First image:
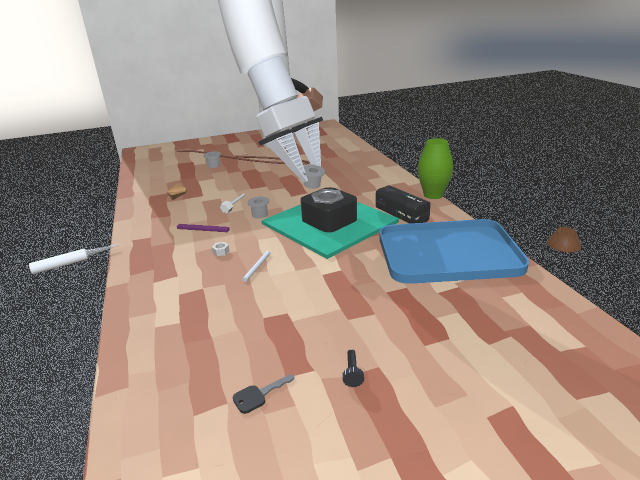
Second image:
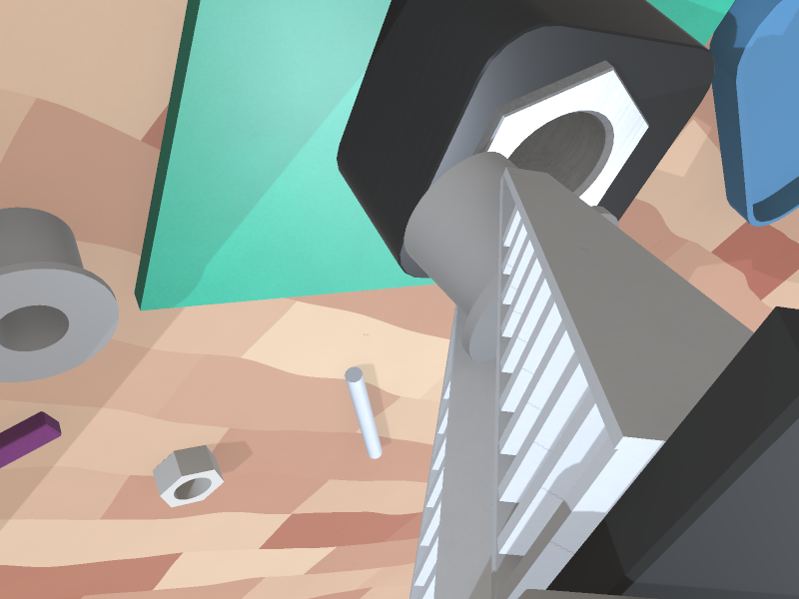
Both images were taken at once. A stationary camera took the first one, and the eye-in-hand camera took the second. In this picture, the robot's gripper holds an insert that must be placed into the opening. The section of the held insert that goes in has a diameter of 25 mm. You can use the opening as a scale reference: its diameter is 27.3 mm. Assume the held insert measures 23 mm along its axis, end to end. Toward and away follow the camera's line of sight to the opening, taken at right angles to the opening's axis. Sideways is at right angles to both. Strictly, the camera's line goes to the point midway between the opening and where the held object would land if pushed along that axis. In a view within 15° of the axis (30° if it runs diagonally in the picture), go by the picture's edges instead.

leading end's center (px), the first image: (312, 184)
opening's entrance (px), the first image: (327, 195)
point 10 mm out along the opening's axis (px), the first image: (326, 188)
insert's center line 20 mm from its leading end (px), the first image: (313, 172)
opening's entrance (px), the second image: (554, 170)
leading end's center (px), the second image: (458, 207)
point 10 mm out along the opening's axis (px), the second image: (581, 200)
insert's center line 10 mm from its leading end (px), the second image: (494, 242)
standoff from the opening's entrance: 9 mm
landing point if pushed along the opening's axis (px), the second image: (435, 177)
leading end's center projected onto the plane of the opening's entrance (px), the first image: (312, 190)
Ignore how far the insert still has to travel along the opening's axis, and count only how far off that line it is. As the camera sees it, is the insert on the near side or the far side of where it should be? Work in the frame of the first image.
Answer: the far side
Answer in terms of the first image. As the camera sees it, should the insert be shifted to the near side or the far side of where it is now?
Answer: the near side
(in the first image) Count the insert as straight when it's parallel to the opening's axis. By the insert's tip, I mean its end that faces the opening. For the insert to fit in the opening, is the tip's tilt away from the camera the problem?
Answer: Yes
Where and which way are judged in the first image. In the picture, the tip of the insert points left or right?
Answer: left
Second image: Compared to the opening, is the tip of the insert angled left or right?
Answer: Left.
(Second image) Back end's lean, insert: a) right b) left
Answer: a
